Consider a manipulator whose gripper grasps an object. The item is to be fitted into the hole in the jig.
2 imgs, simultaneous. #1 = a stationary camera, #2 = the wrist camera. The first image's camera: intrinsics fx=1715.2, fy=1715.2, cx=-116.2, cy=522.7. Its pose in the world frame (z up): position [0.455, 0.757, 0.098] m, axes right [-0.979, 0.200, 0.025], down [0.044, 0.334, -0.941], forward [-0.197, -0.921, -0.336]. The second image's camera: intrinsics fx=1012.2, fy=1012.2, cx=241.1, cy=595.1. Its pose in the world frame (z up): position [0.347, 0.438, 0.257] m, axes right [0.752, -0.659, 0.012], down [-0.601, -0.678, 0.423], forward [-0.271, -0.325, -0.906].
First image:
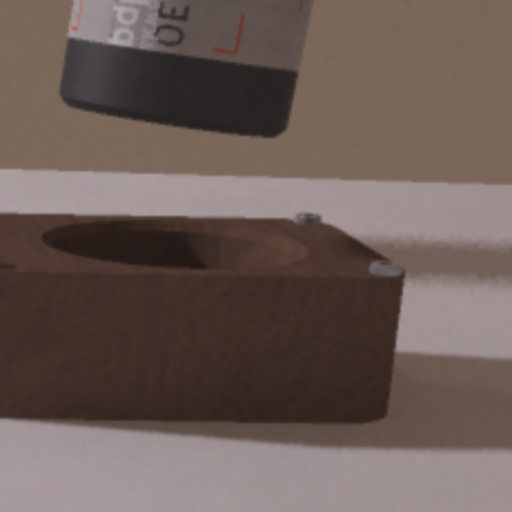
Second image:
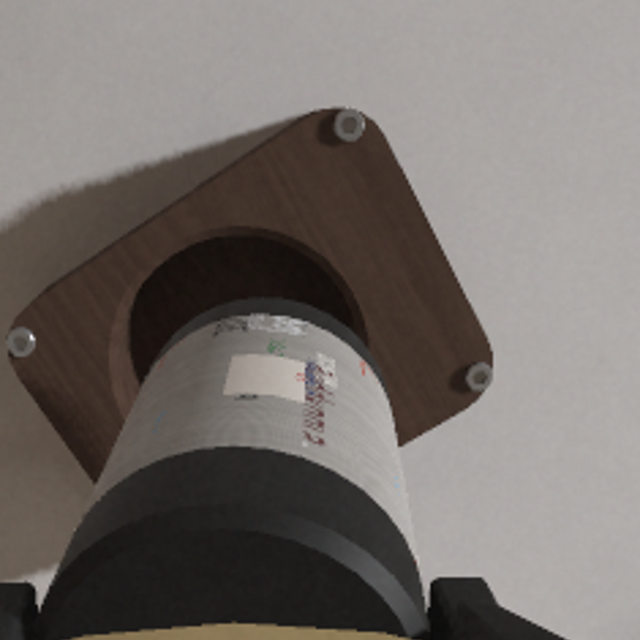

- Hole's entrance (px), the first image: (173, 243)
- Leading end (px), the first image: (170, 120)
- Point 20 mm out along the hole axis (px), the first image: (180, 151)
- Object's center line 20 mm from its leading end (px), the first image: (187, 26)
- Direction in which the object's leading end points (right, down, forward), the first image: [-0.14, 0.95, 0.29]
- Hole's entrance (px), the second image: (239, 364)
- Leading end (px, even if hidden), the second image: (265, 420)
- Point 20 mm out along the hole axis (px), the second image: (240, 385)
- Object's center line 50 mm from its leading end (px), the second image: (250, 531)
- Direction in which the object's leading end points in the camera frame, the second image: [0.07, -0.50, 0.86]
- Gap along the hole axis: 0.0256 m
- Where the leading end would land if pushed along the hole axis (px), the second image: (261, 390)
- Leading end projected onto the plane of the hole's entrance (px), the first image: (161, 236)
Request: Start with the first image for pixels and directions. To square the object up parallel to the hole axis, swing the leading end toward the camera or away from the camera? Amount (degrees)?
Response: Away, 3 degrees
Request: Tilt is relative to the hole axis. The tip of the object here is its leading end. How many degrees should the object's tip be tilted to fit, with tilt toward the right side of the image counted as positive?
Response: 6°
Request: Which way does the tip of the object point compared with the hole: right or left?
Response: Left
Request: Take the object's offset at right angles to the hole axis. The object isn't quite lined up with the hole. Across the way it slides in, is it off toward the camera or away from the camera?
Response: away
